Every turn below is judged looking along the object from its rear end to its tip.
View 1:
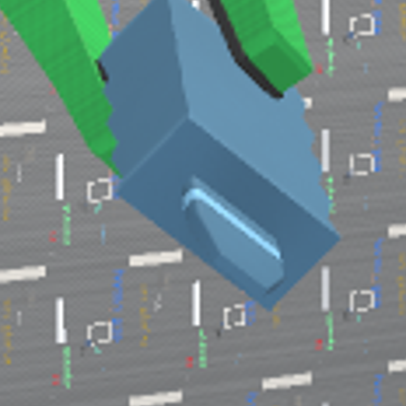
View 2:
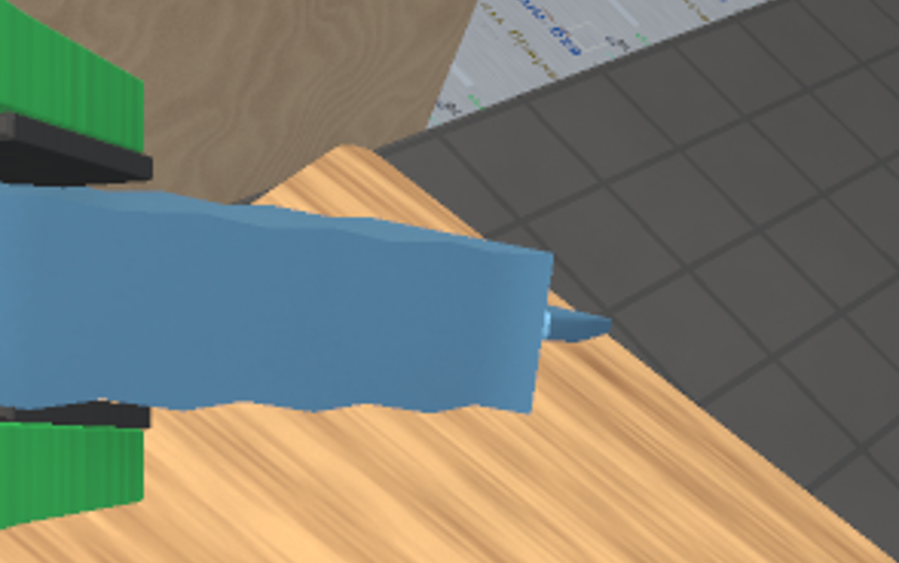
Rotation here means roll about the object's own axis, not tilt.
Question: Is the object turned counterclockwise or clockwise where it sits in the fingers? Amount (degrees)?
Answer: 13.4° clockwise
